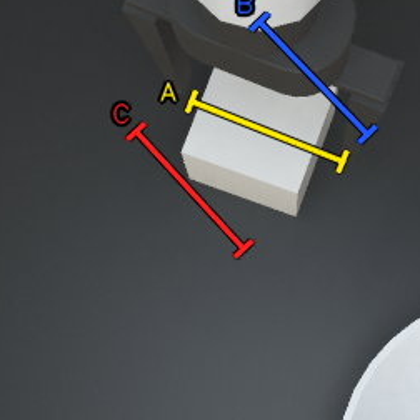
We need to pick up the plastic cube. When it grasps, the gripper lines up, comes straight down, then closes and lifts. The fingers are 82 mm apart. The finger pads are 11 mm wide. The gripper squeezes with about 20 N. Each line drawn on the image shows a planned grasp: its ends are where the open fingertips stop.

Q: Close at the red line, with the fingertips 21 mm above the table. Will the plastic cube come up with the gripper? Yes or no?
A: No
